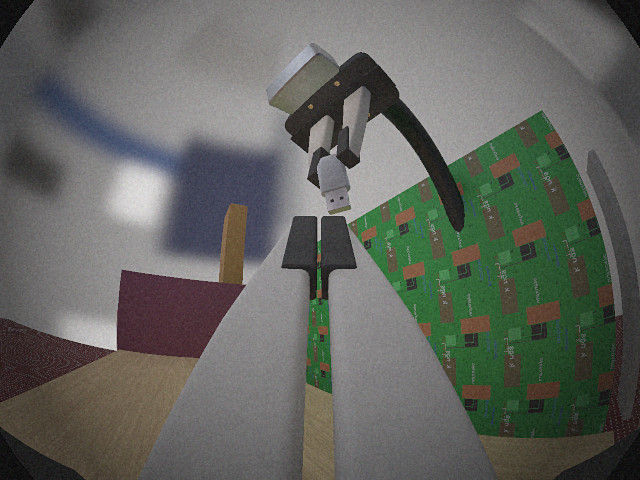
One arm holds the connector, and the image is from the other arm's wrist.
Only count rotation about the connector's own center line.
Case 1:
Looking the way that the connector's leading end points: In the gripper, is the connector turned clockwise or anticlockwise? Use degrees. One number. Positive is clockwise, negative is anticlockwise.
-27
